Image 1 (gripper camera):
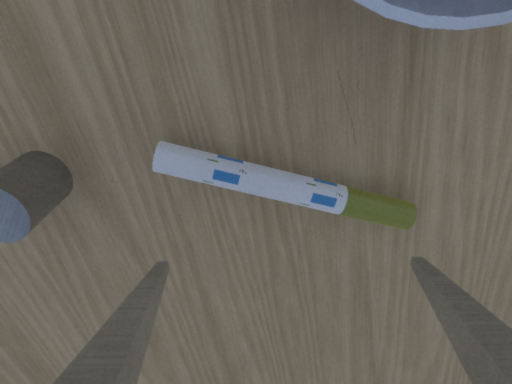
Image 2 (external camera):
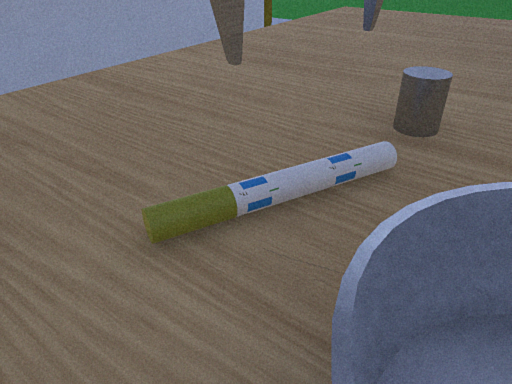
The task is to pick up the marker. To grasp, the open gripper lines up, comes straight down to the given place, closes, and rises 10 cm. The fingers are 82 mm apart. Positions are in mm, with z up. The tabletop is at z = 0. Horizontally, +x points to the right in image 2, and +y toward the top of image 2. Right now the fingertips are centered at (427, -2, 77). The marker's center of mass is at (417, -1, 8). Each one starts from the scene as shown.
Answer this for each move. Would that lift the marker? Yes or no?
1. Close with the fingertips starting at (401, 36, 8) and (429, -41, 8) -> Yes
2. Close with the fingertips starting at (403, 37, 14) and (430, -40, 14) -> No
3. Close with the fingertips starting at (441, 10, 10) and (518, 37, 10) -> No
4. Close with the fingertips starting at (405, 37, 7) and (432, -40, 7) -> Yes
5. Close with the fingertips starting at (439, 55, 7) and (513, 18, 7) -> No
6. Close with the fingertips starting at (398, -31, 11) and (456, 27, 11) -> No
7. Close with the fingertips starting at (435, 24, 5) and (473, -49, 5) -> Yes
